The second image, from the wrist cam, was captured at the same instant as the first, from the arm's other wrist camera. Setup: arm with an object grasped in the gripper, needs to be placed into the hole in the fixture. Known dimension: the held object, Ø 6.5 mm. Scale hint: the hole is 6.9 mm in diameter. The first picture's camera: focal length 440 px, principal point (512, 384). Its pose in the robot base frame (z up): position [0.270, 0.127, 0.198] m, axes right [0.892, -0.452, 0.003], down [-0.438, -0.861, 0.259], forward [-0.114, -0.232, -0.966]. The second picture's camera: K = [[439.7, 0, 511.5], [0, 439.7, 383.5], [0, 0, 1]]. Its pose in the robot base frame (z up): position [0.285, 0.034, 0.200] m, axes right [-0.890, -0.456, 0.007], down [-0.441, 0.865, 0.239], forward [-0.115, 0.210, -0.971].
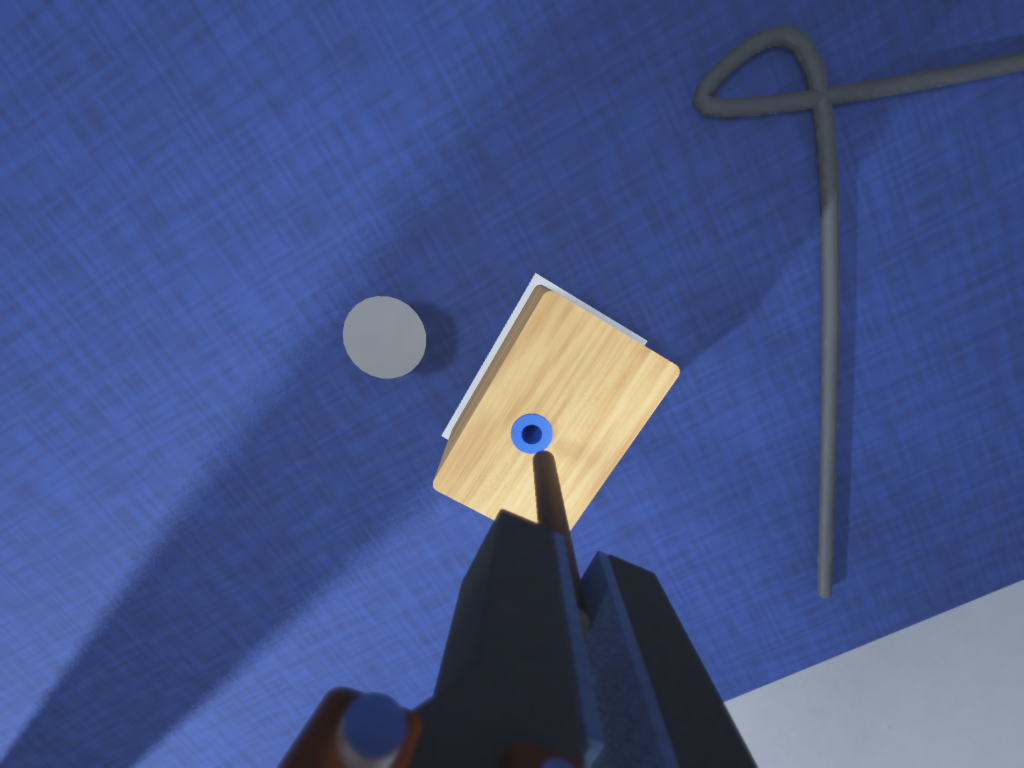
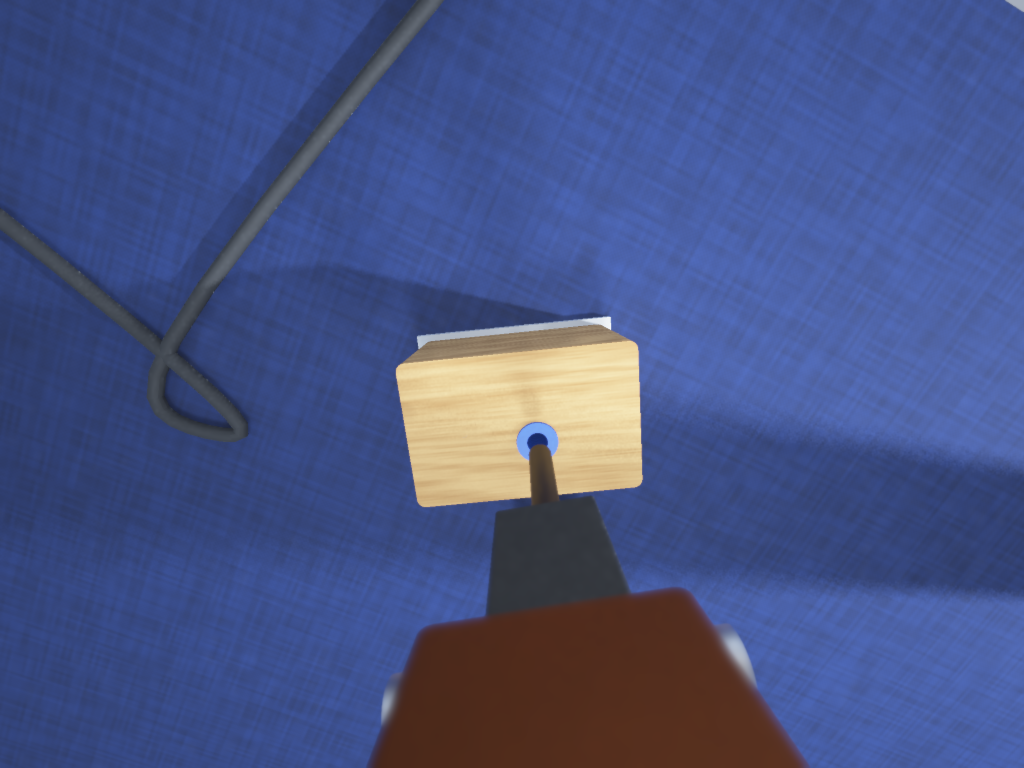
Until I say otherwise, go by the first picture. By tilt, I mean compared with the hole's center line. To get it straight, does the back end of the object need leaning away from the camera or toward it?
Away from the camera
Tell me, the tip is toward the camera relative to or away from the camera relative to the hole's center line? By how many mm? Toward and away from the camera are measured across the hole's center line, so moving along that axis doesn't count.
Away, 1.8 mm
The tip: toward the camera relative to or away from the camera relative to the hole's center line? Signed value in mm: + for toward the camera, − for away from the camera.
-1.8
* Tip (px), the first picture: (543, 460)
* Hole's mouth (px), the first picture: (531, 434)
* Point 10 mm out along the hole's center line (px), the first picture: (533, 446)
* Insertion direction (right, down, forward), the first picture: [0.00, -0.26, 0.97]
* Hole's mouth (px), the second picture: (537, 442)
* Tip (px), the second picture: (540, 454)
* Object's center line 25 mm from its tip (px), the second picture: (545, 500)
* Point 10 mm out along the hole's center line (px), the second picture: (539, 454)
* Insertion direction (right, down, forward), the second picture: [-0.01, -0.24, 0.97]
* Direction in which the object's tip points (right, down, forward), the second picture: [0.01, -0.27, 0.96]
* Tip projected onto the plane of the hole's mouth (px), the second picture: (536, 434)
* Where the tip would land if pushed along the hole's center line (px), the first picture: (539, 438)
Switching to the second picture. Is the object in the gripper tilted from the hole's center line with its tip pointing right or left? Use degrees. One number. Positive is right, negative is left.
1.4
